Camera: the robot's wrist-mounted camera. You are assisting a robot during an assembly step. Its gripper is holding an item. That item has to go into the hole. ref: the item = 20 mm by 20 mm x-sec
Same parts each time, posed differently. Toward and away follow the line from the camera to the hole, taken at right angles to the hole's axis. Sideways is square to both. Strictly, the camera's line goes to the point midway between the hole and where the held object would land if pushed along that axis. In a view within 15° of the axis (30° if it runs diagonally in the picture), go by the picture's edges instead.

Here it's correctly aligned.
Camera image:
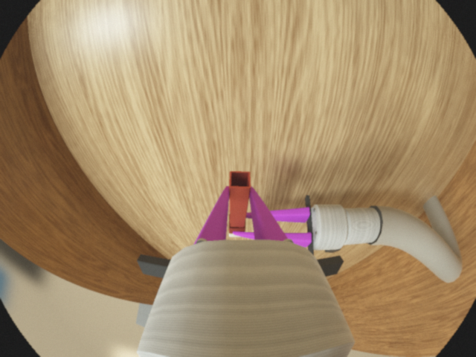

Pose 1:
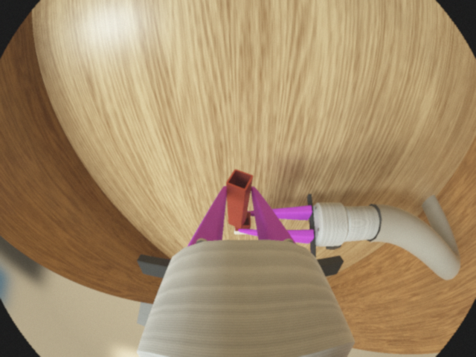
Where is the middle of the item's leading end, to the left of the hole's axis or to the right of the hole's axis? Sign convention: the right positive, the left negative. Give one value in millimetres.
-7.6
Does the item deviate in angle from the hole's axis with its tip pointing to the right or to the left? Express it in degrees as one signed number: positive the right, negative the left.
0
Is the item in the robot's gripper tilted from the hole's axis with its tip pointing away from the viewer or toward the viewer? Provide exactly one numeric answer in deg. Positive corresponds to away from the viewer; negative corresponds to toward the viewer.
0
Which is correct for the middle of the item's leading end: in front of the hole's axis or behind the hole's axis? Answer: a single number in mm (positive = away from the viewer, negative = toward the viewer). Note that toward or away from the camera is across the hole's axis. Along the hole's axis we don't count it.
-7.6
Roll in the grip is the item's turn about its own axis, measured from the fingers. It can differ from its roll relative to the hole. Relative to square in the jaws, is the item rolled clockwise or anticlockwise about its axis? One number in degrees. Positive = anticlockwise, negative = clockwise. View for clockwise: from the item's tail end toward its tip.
-24
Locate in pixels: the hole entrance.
(242, 218)

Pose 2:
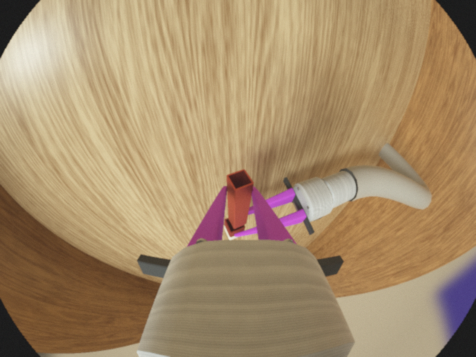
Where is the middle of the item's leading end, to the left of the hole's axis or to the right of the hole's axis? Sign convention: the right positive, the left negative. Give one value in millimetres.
+2.7
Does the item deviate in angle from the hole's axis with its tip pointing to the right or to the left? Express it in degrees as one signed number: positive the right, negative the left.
+3
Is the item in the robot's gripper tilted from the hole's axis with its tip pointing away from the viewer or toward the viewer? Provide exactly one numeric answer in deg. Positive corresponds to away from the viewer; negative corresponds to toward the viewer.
-1
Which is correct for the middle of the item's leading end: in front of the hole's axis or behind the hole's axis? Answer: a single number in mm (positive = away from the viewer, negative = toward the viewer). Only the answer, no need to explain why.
+1.8
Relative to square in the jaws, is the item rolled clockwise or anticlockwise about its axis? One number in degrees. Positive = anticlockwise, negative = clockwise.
+27
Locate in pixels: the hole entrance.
(234, 223)

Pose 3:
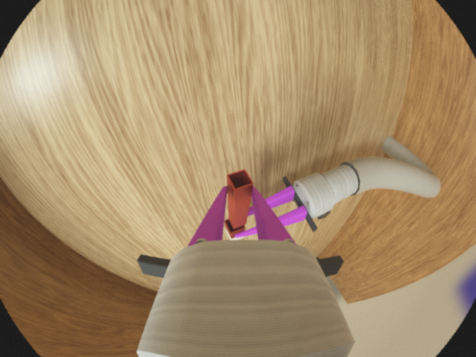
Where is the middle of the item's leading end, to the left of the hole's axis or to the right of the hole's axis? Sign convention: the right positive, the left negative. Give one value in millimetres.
+4.1
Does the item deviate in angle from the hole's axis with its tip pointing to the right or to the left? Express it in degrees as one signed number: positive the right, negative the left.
-2
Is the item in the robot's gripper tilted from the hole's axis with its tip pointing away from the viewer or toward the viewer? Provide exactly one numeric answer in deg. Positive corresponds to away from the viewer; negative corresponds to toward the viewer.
+4
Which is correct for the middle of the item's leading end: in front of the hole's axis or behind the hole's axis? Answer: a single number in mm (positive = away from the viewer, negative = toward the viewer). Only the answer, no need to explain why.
+1.4
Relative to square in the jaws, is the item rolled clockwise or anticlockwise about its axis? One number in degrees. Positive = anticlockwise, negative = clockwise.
+24
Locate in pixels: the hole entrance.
(234, 223)

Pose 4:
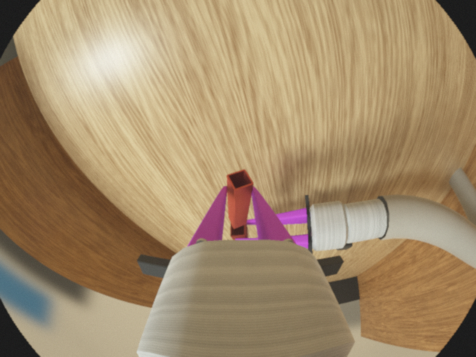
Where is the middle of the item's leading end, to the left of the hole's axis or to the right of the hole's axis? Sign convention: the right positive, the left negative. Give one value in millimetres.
+5.7
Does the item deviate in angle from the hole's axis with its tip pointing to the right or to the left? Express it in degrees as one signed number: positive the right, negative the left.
-12
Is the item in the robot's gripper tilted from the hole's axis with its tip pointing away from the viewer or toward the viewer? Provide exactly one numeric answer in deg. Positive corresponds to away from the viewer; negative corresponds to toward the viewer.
+8
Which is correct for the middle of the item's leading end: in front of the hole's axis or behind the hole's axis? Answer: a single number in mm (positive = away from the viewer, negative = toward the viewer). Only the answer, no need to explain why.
+0.1
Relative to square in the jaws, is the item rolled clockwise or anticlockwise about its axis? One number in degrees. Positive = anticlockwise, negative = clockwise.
+25
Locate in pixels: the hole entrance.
(237, 228)

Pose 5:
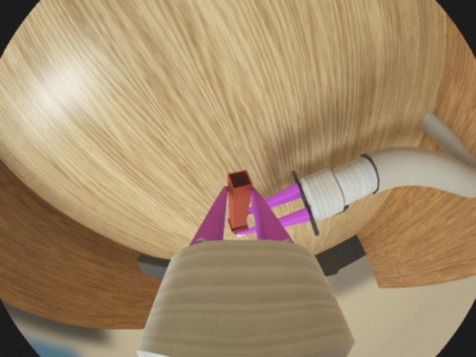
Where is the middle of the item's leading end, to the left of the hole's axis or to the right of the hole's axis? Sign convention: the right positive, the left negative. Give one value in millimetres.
+5.8
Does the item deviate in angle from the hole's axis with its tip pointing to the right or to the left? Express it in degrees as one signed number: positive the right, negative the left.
-17
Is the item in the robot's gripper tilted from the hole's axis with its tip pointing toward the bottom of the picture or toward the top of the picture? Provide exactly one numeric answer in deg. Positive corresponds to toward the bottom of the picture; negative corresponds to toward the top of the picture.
+6
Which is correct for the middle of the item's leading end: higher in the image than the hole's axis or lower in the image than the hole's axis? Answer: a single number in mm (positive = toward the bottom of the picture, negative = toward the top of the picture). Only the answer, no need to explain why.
+2.4
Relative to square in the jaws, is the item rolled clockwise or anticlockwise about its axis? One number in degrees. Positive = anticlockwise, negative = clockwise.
+17
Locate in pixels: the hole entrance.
(236, 222)

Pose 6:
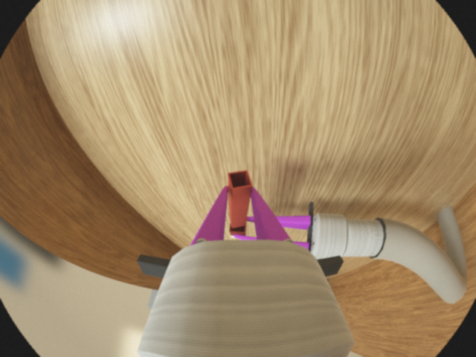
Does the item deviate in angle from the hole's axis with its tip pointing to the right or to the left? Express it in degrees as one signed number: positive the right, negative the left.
-5
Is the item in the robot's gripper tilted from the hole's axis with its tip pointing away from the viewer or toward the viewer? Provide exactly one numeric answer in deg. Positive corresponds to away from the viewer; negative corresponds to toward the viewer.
-3
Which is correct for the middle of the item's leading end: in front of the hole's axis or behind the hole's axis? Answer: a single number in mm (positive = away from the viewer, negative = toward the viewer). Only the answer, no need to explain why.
+2.8
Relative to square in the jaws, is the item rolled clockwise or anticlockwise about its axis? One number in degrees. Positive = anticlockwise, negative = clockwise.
+13
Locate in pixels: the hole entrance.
(237, 224)

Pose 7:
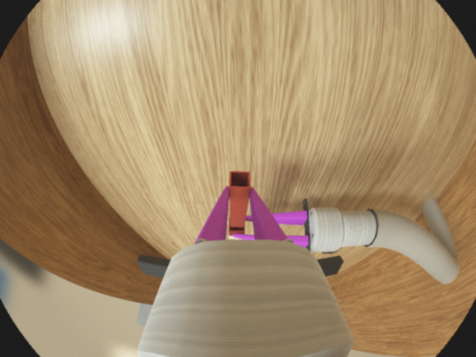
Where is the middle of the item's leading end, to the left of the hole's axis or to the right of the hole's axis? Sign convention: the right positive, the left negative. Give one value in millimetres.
+0.1
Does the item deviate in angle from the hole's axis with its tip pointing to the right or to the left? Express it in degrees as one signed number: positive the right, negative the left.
0
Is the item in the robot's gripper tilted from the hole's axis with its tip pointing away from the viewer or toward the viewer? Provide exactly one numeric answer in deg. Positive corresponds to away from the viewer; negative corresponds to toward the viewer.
0
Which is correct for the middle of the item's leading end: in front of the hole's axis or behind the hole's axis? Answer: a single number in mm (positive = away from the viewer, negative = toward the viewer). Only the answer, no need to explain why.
+0.1
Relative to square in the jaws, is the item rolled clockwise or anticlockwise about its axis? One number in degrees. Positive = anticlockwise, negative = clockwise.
0
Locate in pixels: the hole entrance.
(237, 224)
